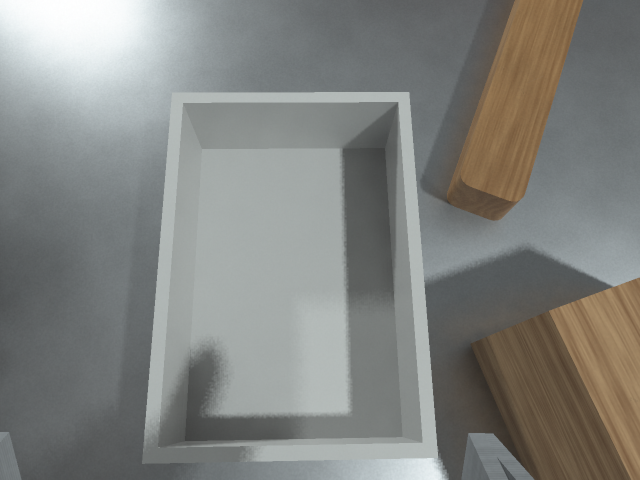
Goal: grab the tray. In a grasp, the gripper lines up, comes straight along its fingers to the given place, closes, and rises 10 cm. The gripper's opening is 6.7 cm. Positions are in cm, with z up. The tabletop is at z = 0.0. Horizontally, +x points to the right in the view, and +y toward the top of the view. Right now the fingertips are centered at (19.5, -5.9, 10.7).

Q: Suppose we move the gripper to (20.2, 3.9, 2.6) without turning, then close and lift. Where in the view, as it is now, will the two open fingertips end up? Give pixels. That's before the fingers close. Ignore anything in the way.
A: (207, 138) and (397, 140)

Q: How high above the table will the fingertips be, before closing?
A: 2.6 cm

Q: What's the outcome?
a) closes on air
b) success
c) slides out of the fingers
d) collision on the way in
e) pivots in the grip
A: d
